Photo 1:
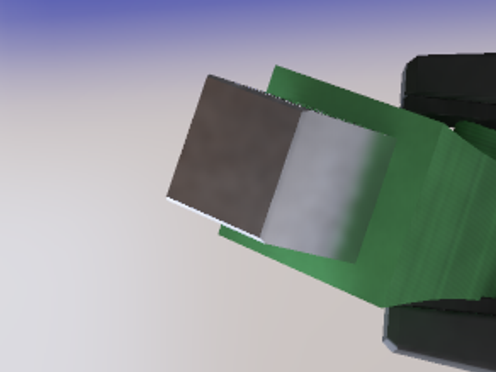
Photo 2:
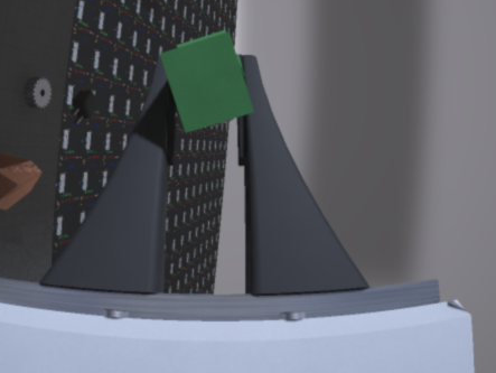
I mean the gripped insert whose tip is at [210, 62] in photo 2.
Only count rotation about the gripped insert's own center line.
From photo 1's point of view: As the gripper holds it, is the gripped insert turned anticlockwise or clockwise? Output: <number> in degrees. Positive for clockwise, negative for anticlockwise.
17.8

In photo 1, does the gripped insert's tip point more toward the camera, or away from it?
toward

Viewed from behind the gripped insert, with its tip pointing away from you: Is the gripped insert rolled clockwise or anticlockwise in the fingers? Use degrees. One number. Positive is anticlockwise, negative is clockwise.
17.8

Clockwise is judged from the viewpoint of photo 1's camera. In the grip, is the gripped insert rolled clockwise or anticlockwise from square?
clockwise

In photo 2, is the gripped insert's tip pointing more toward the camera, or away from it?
away
